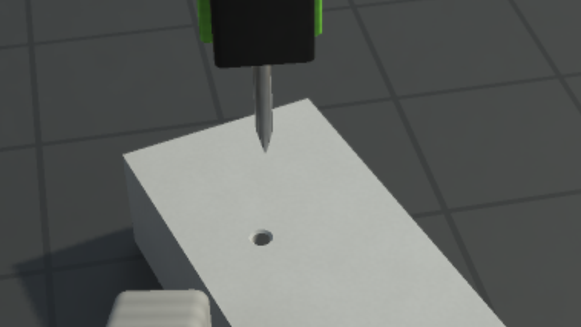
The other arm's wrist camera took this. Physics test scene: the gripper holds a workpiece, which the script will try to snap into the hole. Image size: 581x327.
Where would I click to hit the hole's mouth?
(261, 237)
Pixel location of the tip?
(265, 151)
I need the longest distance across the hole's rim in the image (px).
19 px
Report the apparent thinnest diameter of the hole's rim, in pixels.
12 px
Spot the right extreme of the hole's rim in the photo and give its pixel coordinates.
(270, 237)
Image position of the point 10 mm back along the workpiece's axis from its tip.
(262, 87)
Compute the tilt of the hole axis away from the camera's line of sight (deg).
47 degrees
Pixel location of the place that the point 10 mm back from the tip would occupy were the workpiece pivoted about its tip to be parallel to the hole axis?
(263, 92)
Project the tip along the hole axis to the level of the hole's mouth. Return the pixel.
(268, 236)
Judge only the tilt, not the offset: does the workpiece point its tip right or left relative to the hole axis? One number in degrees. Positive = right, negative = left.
0
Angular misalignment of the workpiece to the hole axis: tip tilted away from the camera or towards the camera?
towards
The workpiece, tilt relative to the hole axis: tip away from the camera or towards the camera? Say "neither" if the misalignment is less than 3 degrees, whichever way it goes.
towards
